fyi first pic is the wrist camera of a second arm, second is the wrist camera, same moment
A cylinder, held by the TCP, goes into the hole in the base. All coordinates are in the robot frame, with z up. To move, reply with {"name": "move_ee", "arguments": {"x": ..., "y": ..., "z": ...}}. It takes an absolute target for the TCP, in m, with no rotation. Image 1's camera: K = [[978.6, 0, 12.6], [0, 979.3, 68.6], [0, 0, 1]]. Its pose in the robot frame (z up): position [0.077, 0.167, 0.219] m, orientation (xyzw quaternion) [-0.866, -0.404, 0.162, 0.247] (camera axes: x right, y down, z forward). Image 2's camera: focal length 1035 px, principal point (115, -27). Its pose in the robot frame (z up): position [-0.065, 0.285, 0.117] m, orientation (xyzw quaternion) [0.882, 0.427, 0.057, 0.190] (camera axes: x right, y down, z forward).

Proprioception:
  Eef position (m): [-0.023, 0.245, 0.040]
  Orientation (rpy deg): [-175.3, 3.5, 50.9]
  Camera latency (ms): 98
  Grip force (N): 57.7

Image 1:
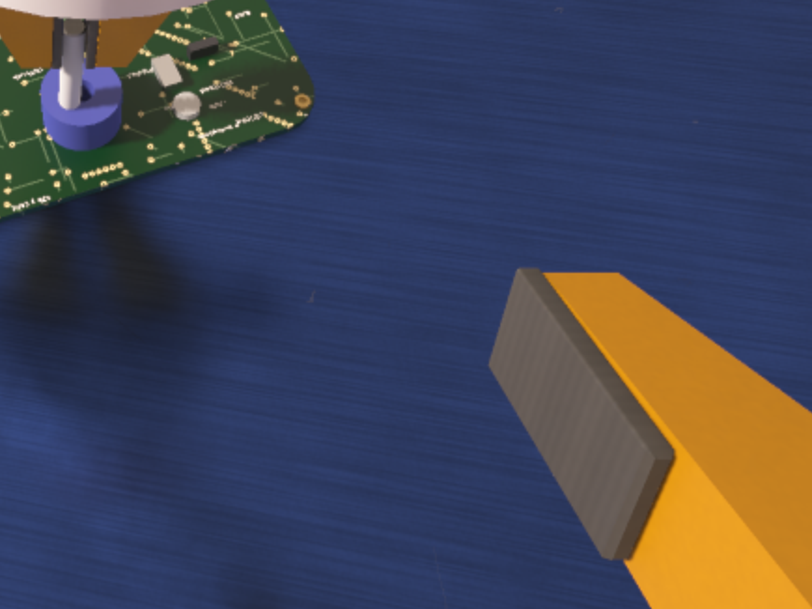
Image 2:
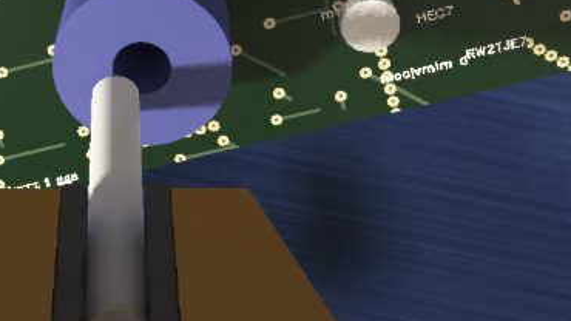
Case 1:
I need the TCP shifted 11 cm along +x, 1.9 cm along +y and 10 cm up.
{"name": "move_ee", "arguments": {"x": 0.087, "y": 0.264, "z": 0.140}}
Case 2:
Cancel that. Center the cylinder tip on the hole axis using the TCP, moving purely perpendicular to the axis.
{"name": "move_ee", "arguments": {"x": -0.024, "y": 0.249, "z": 0.040}}
